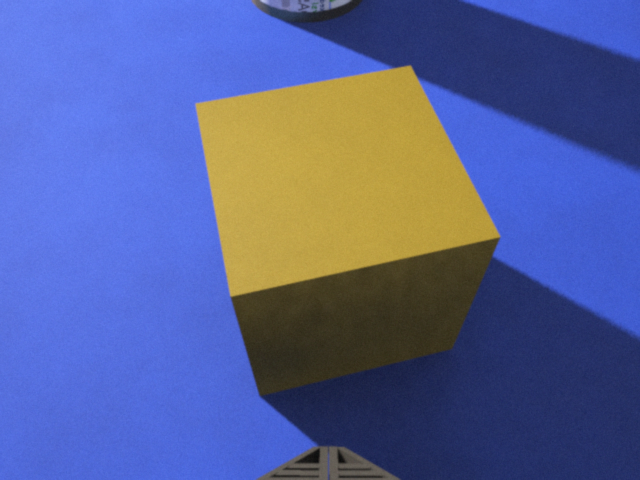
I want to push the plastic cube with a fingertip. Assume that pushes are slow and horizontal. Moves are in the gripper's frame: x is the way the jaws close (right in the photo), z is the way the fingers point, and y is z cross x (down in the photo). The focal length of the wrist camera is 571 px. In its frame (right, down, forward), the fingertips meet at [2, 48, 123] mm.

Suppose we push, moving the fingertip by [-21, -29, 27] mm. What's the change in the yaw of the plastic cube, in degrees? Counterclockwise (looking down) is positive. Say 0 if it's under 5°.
-26

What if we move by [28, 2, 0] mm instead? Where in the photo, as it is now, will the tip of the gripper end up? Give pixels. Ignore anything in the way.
[459, 472]

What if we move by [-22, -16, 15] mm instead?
[234, 368]

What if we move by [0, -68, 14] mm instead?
[328, 144]

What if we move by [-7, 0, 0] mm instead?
[295, 462]
